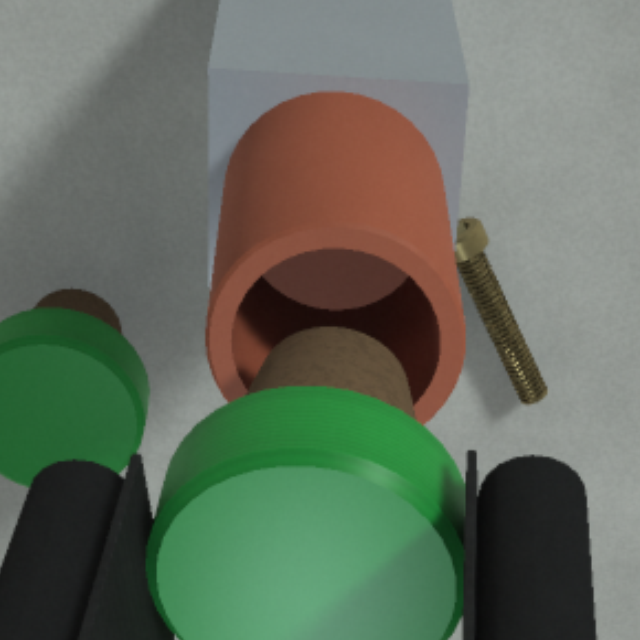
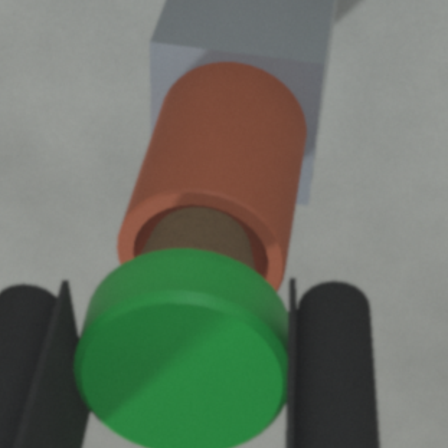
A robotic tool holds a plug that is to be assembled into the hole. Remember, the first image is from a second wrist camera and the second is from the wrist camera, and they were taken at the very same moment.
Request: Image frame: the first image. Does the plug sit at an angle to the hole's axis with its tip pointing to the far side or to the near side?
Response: Near side

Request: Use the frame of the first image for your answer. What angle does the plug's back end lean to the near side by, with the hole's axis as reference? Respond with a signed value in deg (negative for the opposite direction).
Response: -5

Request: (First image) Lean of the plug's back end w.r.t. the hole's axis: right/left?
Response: Left

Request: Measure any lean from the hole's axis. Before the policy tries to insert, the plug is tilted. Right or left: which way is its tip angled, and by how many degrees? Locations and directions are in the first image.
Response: Right, 5 degrees

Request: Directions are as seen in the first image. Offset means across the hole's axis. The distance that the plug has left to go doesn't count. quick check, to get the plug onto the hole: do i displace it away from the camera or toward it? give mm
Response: toward the camera, 3.7 mm

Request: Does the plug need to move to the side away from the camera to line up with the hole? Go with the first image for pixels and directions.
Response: No
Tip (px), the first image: [333, 392]
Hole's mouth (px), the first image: [336, 345]
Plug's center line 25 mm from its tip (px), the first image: [310, 561]
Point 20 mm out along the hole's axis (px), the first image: [338, 456]
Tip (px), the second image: [200, 250]
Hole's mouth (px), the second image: [200, 260]
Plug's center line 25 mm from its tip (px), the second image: [184, 365]
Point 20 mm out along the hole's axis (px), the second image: [177, 356]
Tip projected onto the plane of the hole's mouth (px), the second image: [202, 240]
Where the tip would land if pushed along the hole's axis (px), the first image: [333, 380]

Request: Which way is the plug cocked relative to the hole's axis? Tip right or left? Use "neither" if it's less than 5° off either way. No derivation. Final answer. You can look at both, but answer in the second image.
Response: neither
